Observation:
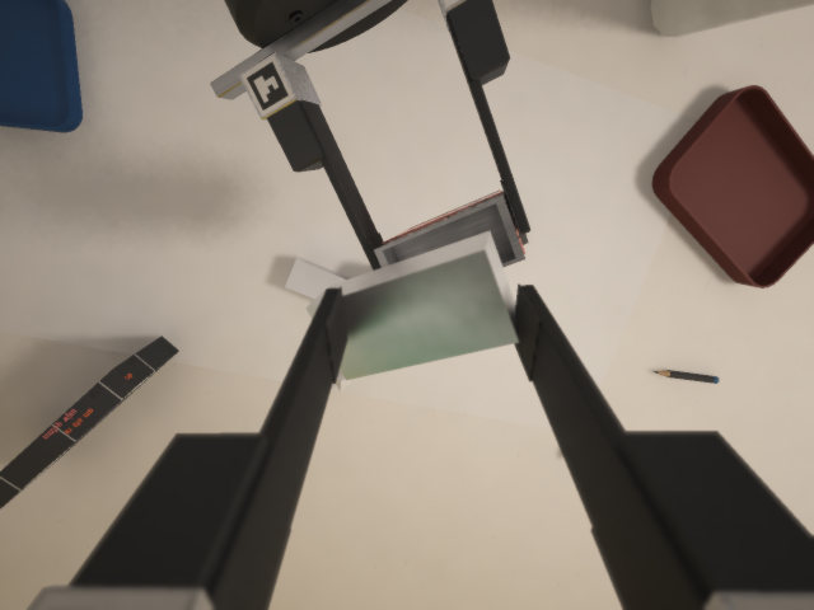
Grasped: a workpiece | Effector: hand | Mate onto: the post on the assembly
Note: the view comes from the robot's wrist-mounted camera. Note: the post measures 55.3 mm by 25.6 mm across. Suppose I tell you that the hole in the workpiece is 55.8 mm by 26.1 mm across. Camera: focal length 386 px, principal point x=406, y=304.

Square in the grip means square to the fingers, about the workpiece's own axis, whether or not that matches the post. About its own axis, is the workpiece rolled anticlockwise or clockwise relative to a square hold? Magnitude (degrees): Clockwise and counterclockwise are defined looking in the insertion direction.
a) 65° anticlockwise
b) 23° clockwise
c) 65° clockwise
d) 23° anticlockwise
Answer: d
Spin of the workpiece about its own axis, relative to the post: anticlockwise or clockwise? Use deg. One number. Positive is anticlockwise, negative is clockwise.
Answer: -2
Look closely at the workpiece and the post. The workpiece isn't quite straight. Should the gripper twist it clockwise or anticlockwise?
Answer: anticlockwise
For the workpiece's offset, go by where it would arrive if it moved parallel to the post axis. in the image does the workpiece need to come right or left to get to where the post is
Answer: right
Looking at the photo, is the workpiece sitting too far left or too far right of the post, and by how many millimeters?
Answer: Too far left, 5.5 mm
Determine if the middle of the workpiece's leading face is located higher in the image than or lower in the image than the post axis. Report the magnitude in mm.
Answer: lower, 9.6 mm
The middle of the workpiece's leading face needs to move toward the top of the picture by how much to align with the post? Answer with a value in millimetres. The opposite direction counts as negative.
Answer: 9.6
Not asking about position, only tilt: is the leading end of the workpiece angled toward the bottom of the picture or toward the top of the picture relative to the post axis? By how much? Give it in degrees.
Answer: up, 10°
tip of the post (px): x=447, y=254
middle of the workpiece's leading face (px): x=419, y=298
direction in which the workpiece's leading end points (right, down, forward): [0.26, -0.44, 0.86]
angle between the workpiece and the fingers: 14°
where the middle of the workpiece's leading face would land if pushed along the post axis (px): x=433, y=277
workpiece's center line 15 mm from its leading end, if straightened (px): x=410, y=312
